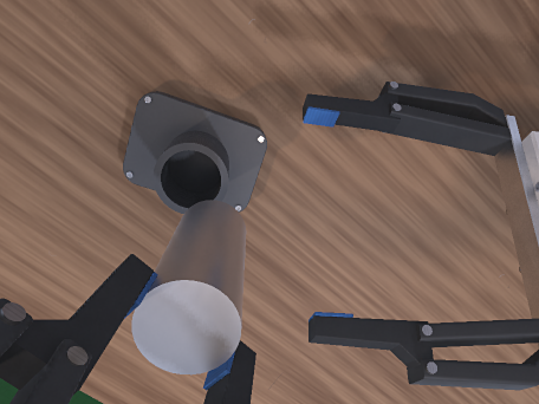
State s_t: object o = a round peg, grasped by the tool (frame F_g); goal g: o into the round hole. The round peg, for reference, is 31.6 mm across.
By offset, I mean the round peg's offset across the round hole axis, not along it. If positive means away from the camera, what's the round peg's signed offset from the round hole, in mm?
+12 mm
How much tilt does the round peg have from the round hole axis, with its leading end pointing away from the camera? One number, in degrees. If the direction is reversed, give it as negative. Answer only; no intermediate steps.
+1
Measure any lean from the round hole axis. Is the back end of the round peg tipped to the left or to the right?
left
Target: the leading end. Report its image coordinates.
(212, 232)
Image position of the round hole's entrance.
(191, 180)
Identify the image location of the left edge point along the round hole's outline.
(161, 172)
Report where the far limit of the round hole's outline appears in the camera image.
(185, 207)
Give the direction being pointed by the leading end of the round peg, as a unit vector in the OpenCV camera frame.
[-0.10, -0.35, 0.93]
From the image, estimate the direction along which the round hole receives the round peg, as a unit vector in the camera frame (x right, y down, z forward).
[-0.14, -0.37, 0.92]
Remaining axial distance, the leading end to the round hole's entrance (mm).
Hard to tell from nearly end-on: probably 27 to 55 mm. A side view would settle it.
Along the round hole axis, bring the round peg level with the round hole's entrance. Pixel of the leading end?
(215, 208)
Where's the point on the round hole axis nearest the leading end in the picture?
(184, 200)
